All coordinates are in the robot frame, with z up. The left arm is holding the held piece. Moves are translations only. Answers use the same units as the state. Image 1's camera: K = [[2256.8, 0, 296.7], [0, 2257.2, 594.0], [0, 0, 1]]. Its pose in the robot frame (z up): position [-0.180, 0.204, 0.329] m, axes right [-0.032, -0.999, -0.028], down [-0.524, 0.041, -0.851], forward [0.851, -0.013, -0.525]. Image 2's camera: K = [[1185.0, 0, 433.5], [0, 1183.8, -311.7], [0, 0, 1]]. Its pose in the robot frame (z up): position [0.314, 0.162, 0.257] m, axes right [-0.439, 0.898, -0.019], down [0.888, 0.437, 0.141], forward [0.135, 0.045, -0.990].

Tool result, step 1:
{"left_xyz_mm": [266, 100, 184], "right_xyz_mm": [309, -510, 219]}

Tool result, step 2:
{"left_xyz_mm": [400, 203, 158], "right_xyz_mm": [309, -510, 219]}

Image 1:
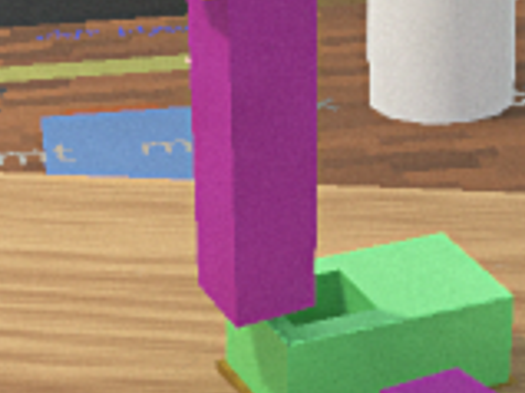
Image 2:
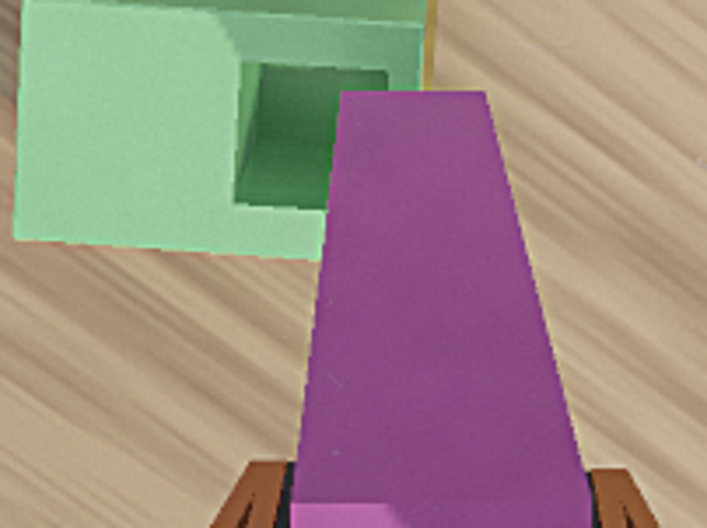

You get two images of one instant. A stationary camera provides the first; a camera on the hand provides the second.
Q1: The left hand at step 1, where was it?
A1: [266, 100, 184]
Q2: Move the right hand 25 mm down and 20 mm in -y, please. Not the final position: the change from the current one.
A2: [0, -20, -25]
